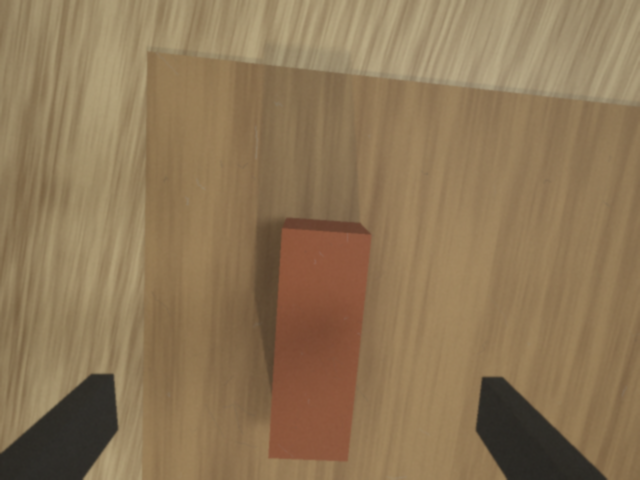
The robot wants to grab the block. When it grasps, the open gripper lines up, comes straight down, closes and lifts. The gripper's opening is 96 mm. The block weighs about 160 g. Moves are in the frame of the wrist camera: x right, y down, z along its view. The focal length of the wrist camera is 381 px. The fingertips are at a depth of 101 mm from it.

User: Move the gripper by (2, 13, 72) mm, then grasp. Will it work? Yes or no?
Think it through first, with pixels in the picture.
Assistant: Open fingertips: (205, 362) and (416, 364)
Their height above the table: 46 mm
Way in: clear.
Between the pads: nothing. They close 9 mm short of it.
Answer: No
